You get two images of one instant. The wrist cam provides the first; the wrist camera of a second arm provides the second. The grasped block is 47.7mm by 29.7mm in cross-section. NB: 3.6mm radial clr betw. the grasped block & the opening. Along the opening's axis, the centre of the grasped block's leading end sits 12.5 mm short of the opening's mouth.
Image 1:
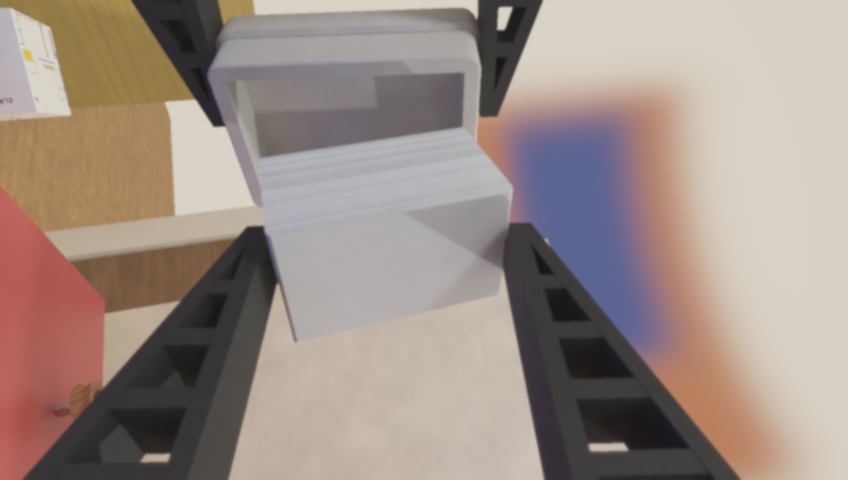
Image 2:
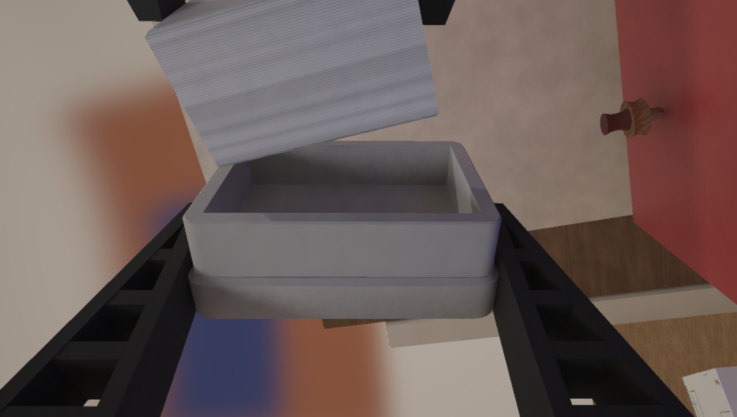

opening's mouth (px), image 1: (354, 142)
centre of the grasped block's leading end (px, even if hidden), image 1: (369, 194)
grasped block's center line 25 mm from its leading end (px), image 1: (395, 257)
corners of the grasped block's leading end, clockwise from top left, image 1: (261, 159), (459, 129), (456, 223), (285, 256)
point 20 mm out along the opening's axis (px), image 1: (349, 195)
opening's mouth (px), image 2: (346, 173)
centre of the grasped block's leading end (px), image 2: (330, 112)
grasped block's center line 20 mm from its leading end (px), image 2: (299, 25)
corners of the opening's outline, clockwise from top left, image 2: (246, 144), (450, 145), (481, 213), (202, 212)
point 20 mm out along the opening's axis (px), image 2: (344, 87)
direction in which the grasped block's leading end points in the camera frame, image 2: [0.26, 0.76, 0.59]
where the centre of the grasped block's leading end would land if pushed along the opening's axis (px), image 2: (331, 162)
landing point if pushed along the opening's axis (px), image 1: (371, 162)

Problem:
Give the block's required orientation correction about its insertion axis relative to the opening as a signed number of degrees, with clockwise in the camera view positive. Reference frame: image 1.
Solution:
-2°

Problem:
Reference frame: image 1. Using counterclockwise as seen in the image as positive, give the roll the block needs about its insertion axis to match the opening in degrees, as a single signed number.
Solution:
2

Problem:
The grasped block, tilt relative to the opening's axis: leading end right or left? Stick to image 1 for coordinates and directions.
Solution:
left

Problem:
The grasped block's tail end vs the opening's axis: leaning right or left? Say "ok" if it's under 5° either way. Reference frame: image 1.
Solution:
right

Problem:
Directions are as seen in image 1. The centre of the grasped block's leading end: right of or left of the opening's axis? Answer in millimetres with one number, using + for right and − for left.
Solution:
4.9

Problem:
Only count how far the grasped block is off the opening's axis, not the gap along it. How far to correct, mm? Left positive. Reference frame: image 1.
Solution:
4.9 mm

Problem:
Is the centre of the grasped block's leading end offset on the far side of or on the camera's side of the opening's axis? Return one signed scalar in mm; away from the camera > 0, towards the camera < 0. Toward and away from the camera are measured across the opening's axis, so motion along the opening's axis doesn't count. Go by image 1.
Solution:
5.9

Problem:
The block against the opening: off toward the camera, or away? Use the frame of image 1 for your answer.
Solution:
away

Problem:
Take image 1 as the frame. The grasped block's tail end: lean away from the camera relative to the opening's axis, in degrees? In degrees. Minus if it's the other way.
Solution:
-11

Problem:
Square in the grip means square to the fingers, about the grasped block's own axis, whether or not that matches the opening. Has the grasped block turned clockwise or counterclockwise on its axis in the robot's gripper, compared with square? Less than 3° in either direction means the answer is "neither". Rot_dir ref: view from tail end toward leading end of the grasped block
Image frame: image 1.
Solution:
neither

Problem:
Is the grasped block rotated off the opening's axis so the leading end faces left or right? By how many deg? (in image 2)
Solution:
right, 16°

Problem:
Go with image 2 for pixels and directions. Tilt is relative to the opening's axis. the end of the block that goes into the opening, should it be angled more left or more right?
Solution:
left
